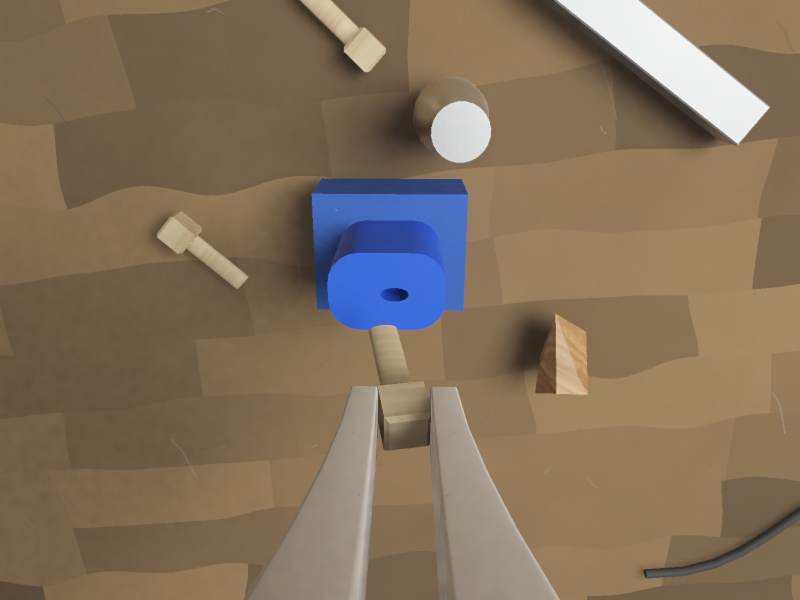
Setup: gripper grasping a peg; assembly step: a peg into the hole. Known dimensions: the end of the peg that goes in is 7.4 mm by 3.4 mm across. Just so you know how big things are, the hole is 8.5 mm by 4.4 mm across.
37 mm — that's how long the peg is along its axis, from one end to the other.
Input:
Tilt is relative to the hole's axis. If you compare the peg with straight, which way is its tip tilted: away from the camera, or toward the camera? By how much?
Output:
Toward the camera, 14 degrees
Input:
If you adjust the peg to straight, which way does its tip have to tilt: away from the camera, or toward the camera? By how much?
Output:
Away from the camera, 14 degrees
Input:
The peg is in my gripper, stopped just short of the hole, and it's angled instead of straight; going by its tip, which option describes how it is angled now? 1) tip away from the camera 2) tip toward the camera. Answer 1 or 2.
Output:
2
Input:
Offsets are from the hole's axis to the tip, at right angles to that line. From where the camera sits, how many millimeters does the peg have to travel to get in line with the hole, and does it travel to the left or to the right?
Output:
2.6 mm, to the right
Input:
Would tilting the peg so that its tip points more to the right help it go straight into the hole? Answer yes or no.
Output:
yes
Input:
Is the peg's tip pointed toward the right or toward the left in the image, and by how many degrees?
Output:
Toward the left, 11°
